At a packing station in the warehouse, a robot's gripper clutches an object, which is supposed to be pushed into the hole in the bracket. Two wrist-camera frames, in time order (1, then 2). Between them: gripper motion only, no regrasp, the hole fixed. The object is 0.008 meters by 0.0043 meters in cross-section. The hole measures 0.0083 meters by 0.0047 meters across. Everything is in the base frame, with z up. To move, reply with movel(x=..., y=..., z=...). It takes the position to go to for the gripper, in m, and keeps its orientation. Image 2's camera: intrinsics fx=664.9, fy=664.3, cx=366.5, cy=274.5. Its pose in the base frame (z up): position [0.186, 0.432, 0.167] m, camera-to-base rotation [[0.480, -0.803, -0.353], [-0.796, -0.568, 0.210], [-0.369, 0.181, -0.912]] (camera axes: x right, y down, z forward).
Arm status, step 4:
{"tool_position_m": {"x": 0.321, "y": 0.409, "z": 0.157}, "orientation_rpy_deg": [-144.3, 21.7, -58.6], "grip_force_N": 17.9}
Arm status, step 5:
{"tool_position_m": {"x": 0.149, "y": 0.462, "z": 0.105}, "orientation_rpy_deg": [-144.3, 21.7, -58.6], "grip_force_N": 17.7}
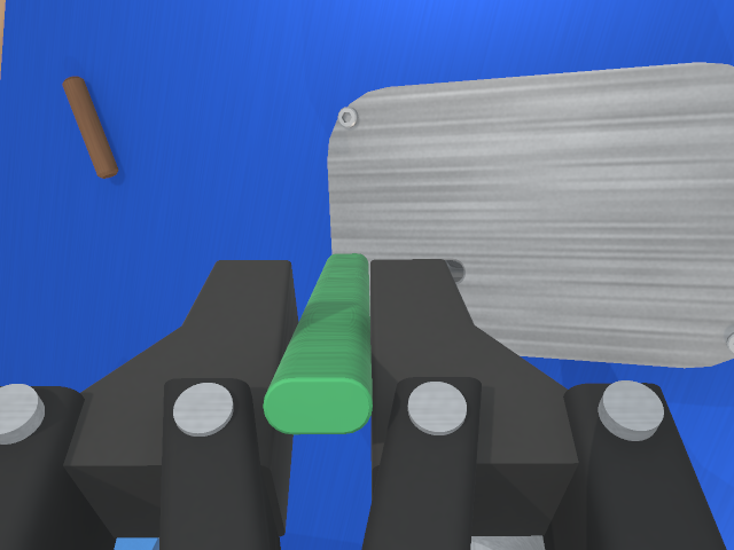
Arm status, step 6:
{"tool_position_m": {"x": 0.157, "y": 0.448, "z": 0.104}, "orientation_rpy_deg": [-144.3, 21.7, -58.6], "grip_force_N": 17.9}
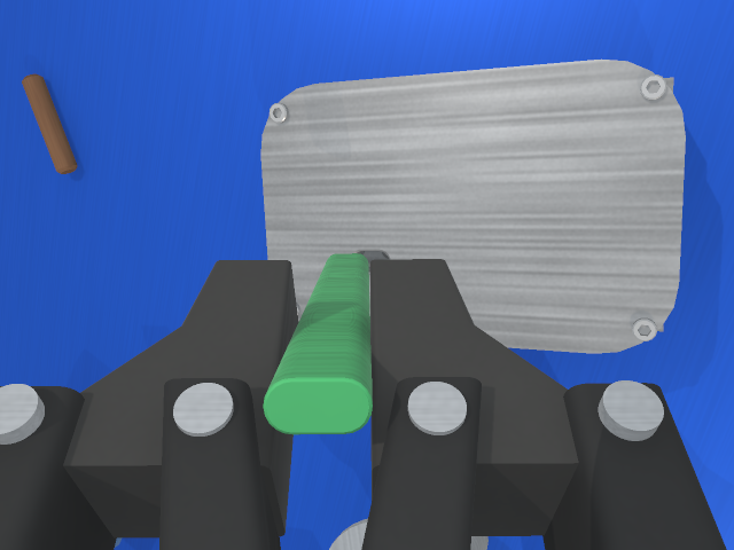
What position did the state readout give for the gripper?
{"x": 0.157, "y": 0.448, "z": 0.104}

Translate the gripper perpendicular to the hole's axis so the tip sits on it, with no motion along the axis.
movel(x=0.154, y=0.448, z=0.104)

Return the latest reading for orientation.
[-144.3, 21.7, -58.6]
